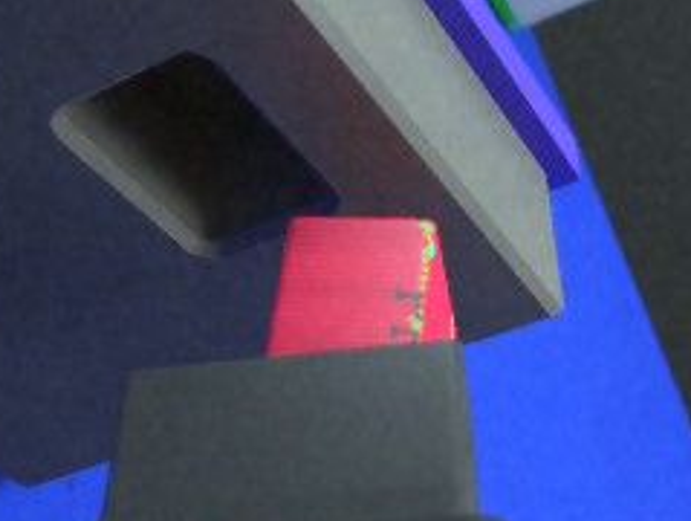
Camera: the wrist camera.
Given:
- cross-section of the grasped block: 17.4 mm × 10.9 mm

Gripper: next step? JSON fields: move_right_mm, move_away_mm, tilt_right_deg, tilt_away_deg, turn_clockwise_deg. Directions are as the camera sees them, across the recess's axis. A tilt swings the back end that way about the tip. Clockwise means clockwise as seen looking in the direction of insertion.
{"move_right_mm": -13.9, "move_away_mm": -4.7, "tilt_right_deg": 8, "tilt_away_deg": -6, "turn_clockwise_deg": -21}
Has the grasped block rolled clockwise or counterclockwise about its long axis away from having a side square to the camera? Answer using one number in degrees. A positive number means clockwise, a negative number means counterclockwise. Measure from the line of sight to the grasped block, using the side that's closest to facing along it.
-12
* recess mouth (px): (201, 165)
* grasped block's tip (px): (377, 278)
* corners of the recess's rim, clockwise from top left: (55, 121), (194, 56), (334, 205), (206, 255)
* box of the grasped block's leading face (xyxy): [287, 215, 457, 335]
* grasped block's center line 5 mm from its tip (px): (370, 334)
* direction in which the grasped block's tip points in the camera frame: [0.12, -0.87, 0.48]
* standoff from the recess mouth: 7.3 mm
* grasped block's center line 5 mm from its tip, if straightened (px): (379, 331)
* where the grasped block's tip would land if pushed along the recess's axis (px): (375, 207)
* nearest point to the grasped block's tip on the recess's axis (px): (196, 238)
